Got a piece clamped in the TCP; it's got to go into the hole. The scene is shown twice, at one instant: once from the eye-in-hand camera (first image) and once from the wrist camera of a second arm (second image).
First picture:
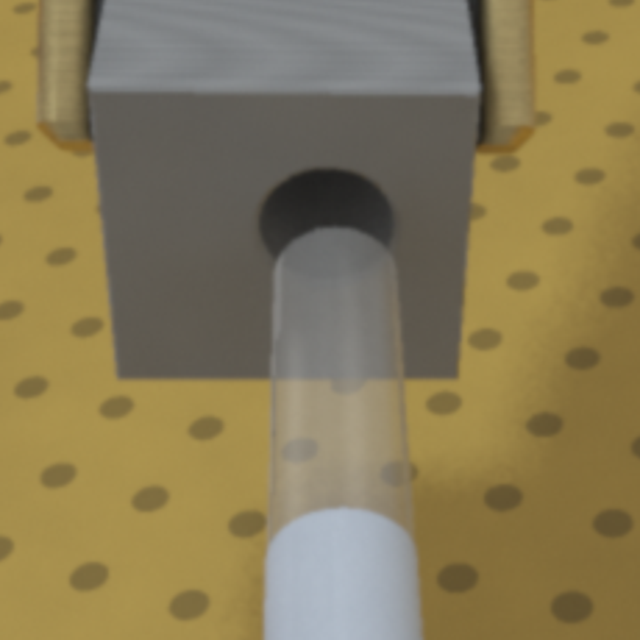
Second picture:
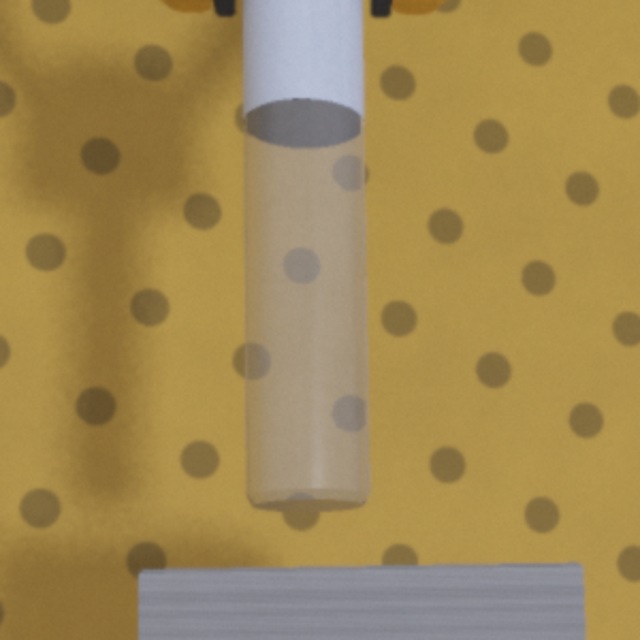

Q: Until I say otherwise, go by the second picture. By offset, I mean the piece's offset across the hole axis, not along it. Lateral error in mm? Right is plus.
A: -1 mm

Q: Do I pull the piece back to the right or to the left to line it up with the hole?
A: right

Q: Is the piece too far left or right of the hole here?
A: left
